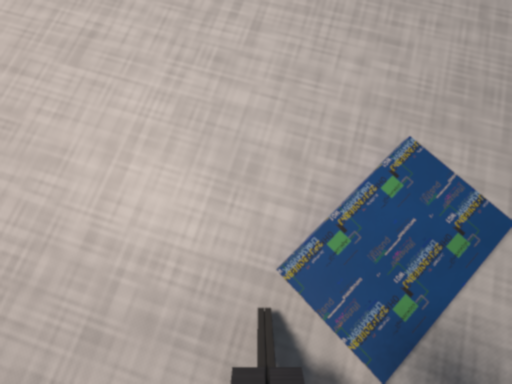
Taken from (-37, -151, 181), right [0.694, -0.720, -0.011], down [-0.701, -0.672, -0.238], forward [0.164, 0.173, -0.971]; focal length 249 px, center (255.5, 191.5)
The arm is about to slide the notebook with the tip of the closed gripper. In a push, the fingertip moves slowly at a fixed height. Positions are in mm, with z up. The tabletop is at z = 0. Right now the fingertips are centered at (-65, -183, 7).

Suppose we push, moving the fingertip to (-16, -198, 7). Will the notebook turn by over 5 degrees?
No

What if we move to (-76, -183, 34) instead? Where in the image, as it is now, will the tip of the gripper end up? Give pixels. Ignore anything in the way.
(251, 352)

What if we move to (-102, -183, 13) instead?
(222, 374)
